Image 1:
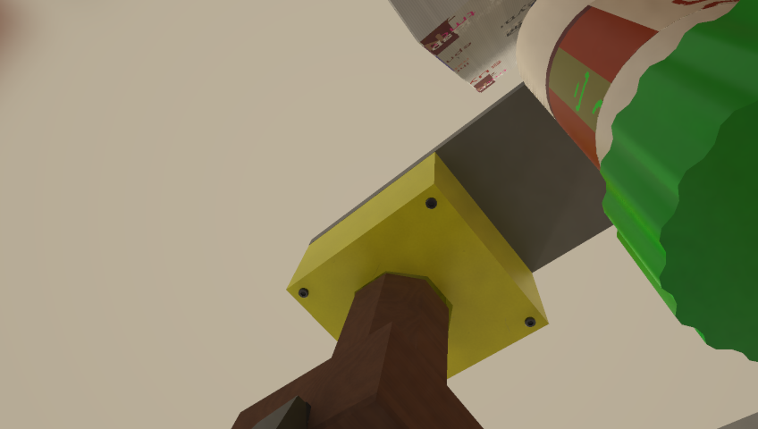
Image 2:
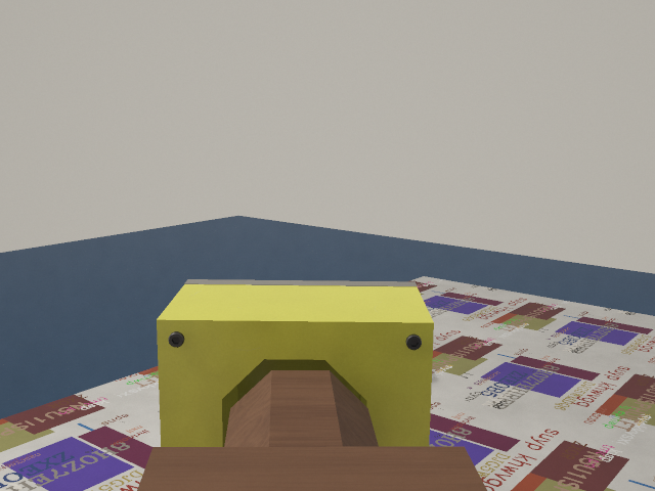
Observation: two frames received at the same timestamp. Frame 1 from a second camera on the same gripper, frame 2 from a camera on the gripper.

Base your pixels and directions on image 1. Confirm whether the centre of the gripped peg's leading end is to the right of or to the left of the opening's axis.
left

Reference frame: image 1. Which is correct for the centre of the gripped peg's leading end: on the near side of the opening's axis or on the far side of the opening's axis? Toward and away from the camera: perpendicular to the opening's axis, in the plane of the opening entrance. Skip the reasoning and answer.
near side

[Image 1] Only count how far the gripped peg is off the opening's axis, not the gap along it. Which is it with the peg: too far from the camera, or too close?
Too close to the camera, 1.4 mm.

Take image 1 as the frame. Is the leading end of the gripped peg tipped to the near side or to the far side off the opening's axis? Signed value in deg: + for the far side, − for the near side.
+2.8

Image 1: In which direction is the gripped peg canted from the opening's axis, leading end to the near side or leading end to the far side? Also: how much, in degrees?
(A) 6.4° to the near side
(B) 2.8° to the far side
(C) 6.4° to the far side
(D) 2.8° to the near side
B

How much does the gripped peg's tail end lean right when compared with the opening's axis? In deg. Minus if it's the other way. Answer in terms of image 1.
-2.3

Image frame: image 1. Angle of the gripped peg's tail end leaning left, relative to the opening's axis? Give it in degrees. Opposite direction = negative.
+2.3

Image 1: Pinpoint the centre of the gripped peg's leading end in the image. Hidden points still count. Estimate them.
(399, 315)

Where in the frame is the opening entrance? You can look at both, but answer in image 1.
(401, 315)

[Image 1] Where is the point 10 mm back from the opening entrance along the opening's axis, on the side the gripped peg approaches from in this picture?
(399, 330)

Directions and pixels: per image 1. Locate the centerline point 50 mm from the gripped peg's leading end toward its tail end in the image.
(383, 399)

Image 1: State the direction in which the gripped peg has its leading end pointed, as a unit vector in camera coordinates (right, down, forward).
[0.15, -0.35, 0.92]

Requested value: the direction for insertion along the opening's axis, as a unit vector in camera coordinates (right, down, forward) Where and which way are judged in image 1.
[0.11, -0.40, 0.91]

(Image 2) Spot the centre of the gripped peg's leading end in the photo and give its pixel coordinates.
(299, 433)

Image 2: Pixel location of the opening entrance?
(294, 428)

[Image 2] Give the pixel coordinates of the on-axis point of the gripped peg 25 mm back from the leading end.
(301, 477)

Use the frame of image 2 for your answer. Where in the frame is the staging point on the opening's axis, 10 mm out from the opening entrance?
(292, 443)

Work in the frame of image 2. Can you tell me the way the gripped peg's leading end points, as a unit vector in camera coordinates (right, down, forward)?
[-0.06, -0.19, 0.98]

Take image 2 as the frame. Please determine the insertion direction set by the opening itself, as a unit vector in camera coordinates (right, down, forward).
[0.00, -0.19, 0.98]

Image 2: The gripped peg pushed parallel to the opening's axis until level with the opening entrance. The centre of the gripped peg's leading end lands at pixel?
(299, 429)

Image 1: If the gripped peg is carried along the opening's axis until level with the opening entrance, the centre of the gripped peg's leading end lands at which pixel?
(400, 312)

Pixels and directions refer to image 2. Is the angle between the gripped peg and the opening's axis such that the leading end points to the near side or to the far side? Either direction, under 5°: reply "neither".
neither
